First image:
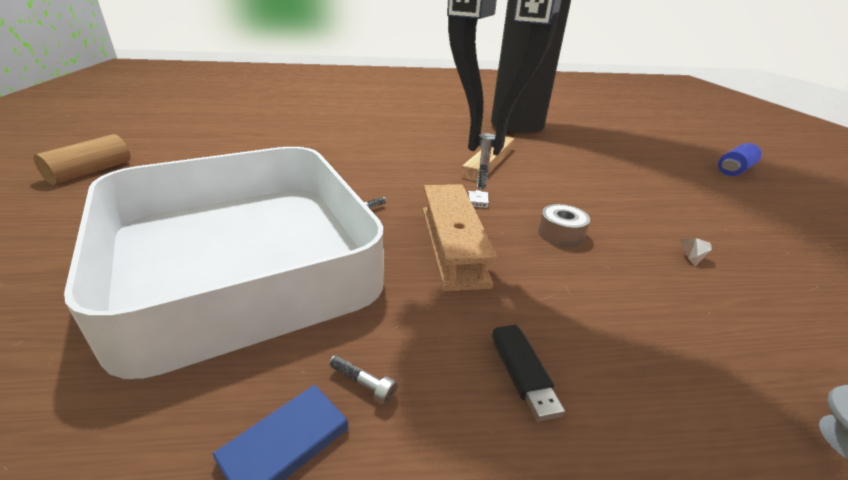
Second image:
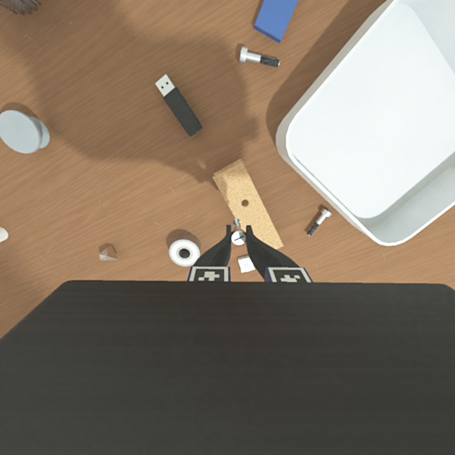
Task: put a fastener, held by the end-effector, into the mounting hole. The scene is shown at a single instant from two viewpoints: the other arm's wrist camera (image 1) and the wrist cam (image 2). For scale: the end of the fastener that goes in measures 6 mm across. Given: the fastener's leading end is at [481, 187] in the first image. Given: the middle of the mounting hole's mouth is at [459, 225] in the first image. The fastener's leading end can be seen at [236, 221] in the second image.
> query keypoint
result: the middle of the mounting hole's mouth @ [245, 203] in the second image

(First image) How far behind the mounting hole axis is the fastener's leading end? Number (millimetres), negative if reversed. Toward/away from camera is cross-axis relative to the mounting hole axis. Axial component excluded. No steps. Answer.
7
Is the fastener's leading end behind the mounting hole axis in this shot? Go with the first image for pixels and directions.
Yes
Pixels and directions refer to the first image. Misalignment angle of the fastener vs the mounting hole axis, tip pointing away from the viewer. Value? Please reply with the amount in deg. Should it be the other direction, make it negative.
-0.8
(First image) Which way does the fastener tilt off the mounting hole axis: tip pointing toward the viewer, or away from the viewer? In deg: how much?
Toward, 0.8°
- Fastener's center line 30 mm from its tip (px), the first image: [487, 140]
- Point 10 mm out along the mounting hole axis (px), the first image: [460, 212]
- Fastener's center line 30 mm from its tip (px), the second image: [238, 236]
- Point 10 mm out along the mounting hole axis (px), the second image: [245, 206]
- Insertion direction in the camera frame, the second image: [-0.01, -0.40, 0.92]
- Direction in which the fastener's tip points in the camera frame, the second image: [-0.02, -0.41, 0.91]
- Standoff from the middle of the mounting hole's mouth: 25 mm
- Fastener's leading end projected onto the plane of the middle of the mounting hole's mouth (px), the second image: [235, 211]
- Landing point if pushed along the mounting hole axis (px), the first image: [476, 222]
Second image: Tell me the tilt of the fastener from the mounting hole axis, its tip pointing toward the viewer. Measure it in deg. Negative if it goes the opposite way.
0.8
